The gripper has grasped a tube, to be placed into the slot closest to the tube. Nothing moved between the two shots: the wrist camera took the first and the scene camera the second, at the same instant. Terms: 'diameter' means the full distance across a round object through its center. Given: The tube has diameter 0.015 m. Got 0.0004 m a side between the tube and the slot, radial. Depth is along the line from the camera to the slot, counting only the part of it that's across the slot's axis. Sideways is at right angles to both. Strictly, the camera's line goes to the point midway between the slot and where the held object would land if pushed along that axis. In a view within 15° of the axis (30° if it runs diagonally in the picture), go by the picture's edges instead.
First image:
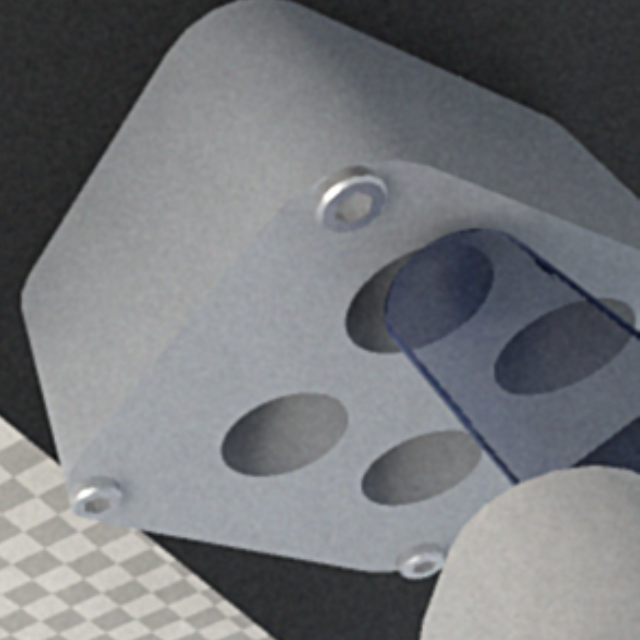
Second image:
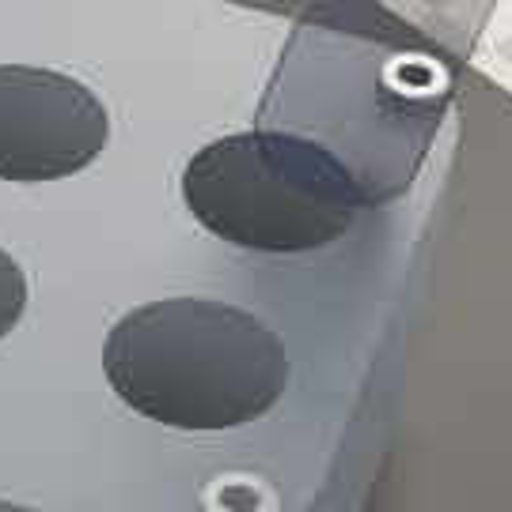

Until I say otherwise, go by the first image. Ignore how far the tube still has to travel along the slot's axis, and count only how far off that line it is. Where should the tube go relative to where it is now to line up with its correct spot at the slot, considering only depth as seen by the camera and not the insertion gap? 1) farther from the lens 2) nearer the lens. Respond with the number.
1
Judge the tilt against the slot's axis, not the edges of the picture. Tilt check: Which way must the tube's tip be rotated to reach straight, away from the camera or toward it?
The tip must be rotated 15° toward the camera.
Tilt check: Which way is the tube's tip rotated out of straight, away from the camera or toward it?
The tip is rotated 15° away from the camera.
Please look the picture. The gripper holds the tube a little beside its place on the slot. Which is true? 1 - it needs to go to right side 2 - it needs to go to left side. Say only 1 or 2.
2
